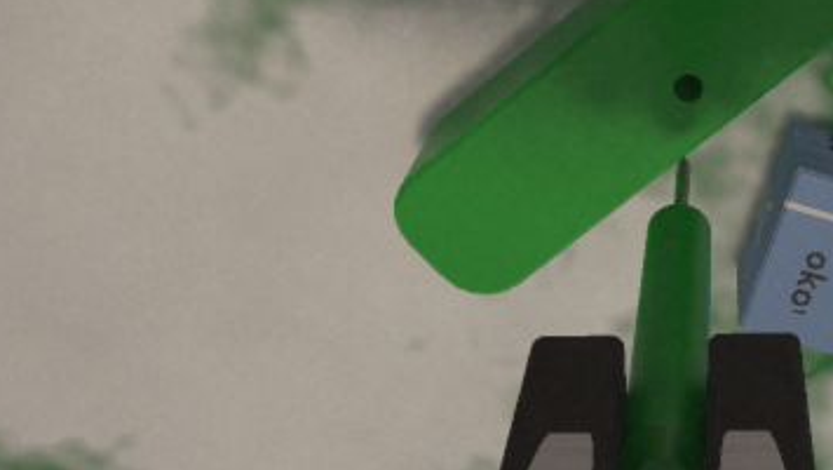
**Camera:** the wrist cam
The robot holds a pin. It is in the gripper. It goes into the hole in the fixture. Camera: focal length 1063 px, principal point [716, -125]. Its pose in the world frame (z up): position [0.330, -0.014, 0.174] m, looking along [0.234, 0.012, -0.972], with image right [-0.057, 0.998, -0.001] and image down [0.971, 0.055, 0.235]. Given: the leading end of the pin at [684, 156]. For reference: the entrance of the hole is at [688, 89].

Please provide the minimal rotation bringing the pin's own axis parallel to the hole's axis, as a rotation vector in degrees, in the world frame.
[0, 0, 0]

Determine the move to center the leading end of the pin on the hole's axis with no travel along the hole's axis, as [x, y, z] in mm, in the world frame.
[-8.0, 0.0, 0.0]

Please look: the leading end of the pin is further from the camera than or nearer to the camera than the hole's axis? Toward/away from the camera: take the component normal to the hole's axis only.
Further

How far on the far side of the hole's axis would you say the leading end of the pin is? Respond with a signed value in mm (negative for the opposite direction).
8

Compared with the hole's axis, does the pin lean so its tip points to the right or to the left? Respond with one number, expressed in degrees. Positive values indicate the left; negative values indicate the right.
0

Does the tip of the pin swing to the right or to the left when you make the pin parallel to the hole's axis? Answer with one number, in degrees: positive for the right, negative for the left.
0
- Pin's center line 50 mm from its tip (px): [668, 387]
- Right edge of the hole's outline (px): [703, 90]
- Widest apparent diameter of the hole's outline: 30 px
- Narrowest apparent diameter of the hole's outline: 28 px
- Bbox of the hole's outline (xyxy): [673, 75, 703, 103]
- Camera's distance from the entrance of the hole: 16.9 cm
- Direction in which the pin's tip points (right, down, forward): [0.00, -0.23, 0.97]
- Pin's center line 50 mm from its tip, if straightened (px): [670, 389]
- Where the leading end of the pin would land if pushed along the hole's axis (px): [685, 136]
